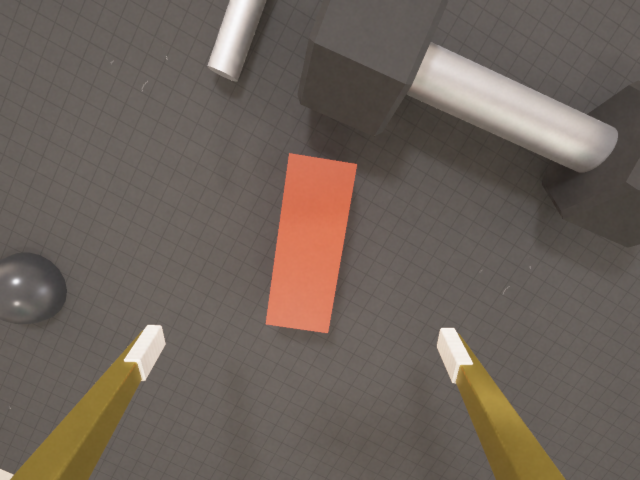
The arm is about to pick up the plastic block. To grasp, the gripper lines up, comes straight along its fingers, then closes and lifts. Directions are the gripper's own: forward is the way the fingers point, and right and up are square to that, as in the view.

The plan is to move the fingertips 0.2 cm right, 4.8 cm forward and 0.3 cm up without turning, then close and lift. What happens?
The fingers miss it, and close on air.
